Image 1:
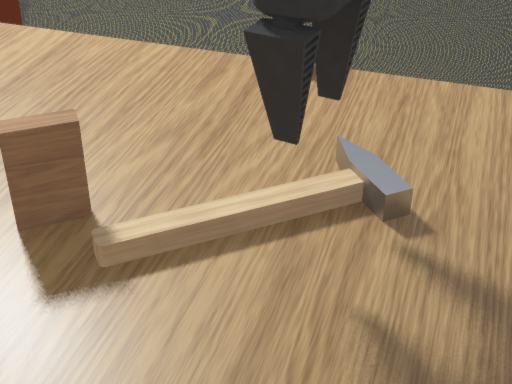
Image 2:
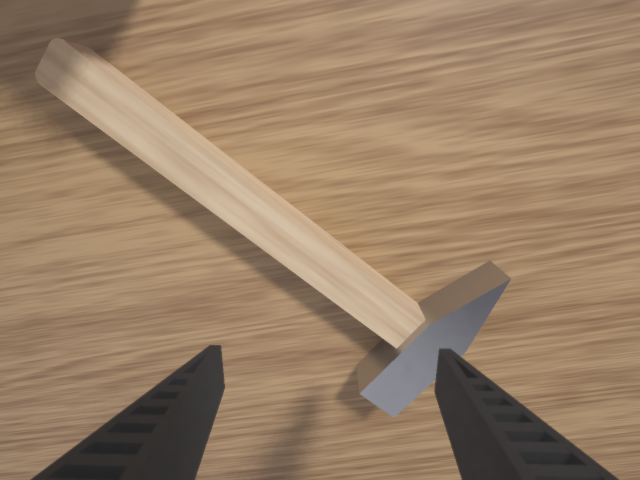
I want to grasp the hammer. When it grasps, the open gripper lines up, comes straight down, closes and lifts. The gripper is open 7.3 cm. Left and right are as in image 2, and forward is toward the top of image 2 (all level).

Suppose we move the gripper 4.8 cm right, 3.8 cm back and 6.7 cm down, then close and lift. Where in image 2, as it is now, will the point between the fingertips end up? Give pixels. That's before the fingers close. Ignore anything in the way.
[418, 351]

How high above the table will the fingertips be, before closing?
1.7 cm

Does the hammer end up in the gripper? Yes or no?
Yes
